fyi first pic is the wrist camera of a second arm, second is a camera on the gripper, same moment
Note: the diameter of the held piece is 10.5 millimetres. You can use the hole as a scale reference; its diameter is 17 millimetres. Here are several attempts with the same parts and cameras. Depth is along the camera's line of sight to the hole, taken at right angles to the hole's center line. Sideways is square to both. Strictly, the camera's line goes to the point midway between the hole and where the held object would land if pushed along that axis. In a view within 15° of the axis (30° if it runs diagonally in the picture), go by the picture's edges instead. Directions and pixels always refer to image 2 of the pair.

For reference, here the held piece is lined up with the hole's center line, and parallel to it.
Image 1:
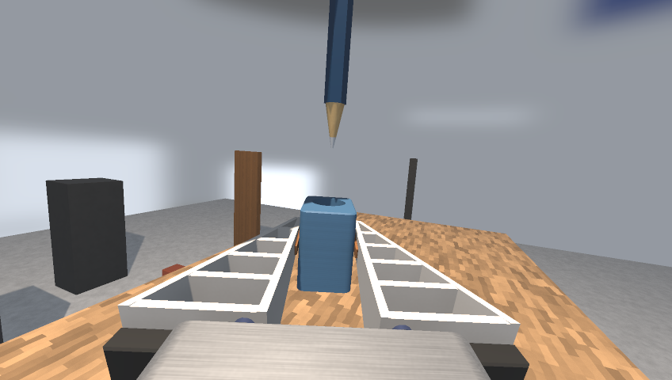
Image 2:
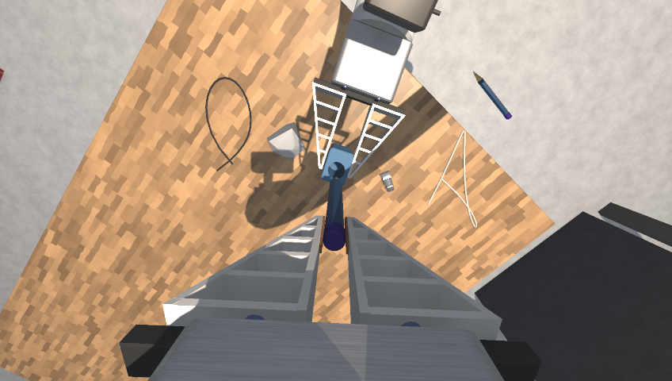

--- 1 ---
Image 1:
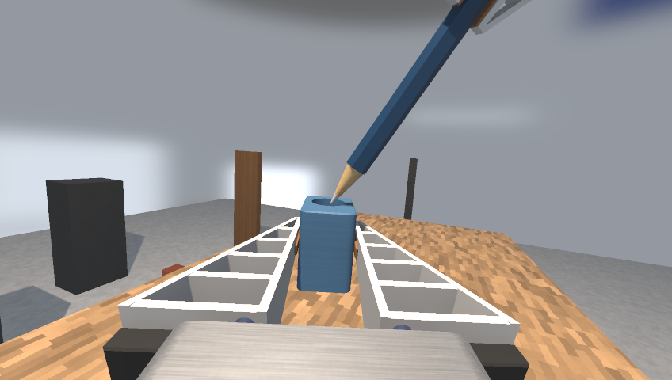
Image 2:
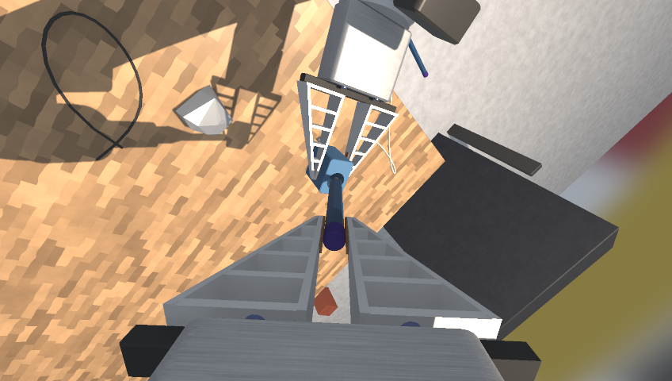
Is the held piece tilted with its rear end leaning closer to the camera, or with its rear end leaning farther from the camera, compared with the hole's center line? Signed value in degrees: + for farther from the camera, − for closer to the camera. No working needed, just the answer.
-29
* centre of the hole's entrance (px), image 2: (335, 181)
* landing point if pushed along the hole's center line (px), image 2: (336, 177)
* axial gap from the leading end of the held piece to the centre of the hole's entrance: 0 mm

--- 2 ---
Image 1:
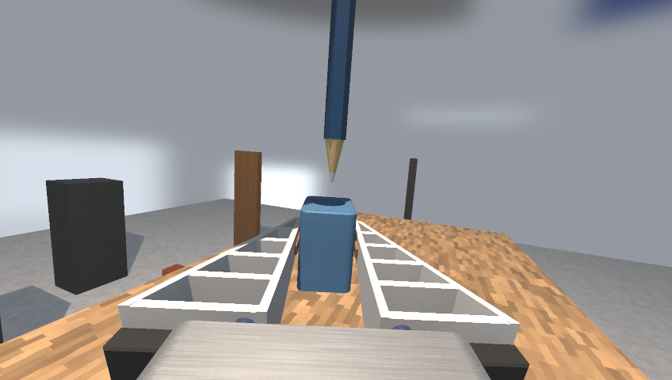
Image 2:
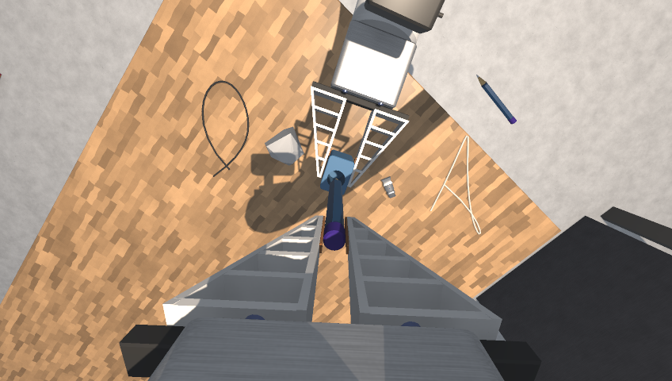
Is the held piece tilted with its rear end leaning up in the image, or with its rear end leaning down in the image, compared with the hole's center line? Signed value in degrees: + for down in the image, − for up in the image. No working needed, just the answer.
0
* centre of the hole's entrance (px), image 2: (336, 179)
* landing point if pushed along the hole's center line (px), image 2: (336, 175)
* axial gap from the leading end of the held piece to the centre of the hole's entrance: 10 mm

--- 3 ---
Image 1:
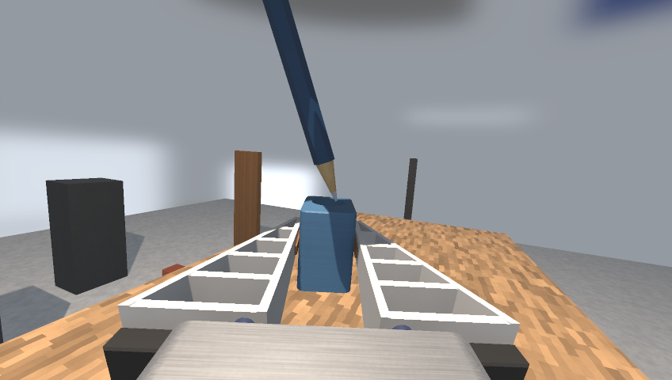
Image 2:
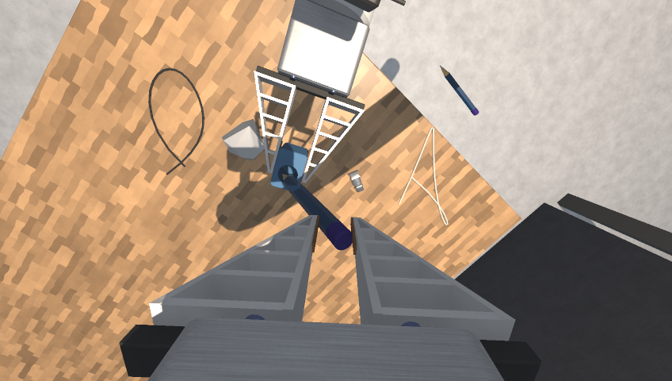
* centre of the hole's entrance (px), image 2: (287, 174)
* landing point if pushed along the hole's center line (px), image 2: (283, 174)
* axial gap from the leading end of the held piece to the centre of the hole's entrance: 1 mm

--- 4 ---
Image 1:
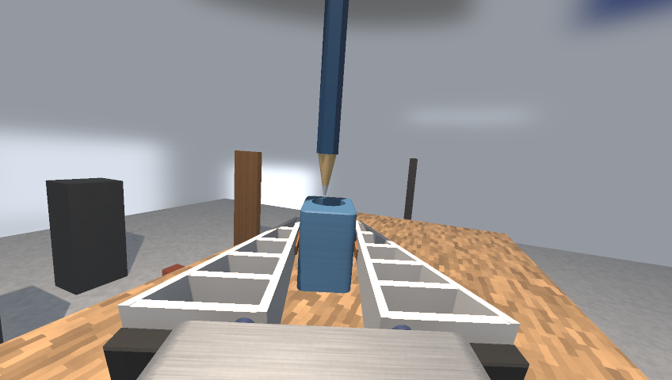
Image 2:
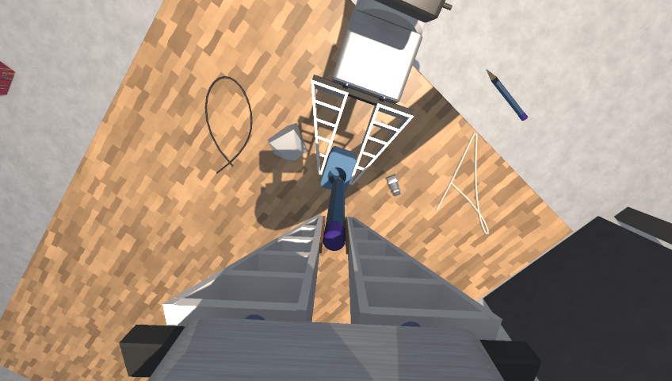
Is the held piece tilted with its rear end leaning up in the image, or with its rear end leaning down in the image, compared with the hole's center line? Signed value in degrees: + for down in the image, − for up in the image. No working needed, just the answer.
0
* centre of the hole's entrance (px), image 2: (337, 176)
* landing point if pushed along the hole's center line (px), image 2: (339, 176)
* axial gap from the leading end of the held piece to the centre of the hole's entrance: 3 mm
